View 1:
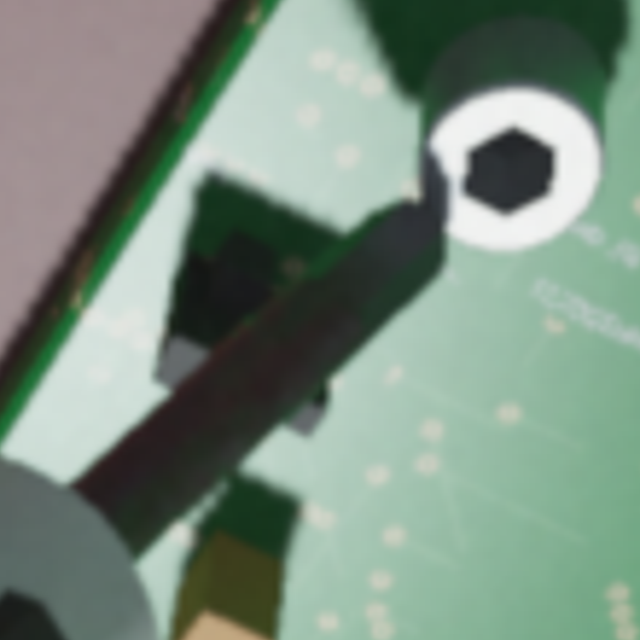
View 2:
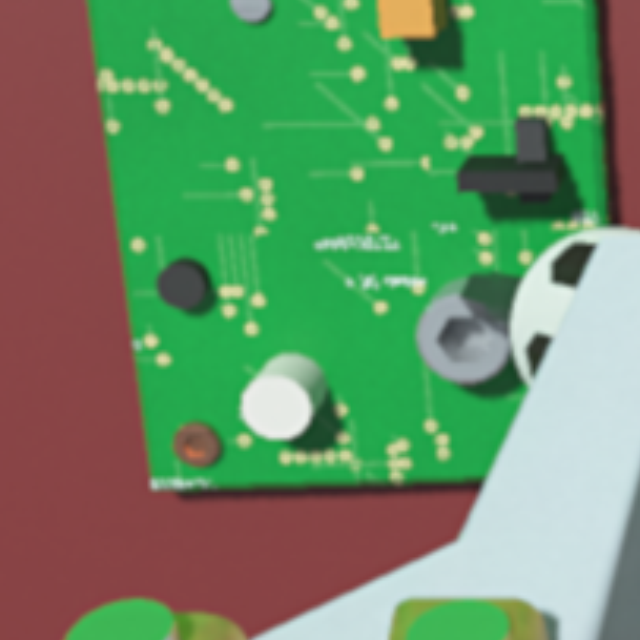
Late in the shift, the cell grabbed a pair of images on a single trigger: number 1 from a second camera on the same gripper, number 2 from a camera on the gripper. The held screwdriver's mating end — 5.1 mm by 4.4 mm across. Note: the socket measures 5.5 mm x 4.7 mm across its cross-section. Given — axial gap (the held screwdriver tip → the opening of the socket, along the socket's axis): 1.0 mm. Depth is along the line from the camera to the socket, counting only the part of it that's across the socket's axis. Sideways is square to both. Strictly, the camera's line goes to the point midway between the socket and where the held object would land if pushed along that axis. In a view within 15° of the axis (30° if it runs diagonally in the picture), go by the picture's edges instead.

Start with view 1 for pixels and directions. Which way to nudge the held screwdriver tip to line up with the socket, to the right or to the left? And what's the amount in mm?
Right, 4.6 mm

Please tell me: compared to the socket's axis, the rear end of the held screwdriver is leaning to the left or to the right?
Left

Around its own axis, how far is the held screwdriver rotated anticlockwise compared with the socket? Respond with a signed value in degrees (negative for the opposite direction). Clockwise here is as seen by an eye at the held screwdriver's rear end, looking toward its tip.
1

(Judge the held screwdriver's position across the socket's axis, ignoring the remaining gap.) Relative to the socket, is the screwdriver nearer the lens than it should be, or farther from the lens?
Farther

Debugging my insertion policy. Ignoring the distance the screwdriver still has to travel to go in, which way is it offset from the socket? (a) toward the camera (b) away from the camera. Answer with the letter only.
b
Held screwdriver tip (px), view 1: (411, 238)
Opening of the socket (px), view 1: (509, 171)
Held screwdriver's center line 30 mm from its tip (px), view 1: (109, 516)
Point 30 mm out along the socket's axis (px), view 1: (490, 517)
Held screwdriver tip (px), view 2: (484, 294)
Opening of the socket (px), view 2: (463, 340)
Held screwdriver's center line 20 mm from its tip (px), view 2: (542, 310)
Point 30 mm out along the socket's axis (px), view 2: (413, 435)
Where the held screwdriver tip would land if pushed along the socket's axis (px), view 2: (485, 291)
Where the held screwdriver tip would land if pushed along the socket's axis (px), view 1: (411, 227)
